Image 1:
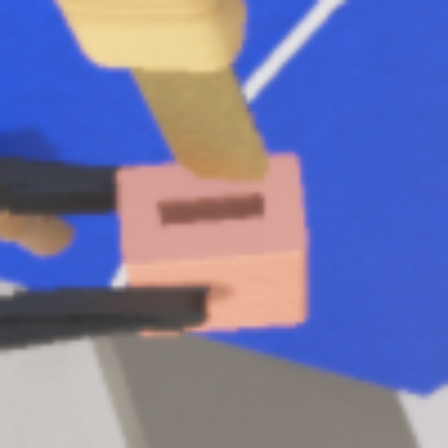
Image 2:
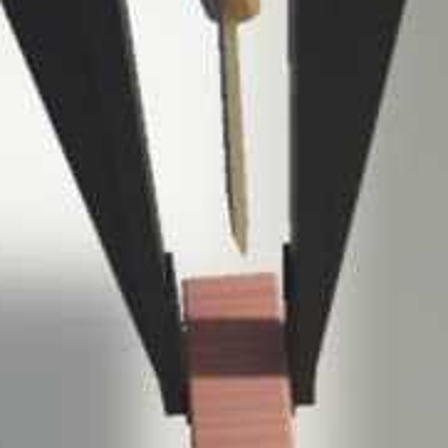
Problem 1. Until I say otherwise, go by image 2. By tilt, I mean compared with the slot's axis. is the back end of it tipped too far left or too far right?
right

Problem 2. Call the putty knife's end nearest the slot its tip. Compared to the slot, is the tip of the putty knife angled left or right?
Left.

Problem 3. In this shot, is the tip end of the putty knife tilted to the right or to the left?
It's tilted to the left.

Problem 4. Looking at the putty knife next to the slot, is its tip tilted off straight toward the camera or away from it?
Its tip is tilted off away from the camera.

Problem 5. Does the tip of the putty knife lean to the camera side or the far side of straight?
It leans to the far side, by 7°.

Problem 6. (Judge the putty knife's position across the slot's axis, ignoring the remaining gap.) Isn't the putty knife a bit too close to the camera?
No

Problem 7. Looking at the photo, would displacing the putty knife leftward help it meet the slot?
Yes

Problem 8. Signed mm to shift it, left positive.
2.2 mm

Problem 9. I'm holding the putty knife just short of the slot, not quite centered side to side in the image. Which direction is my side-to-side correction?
Leftward.
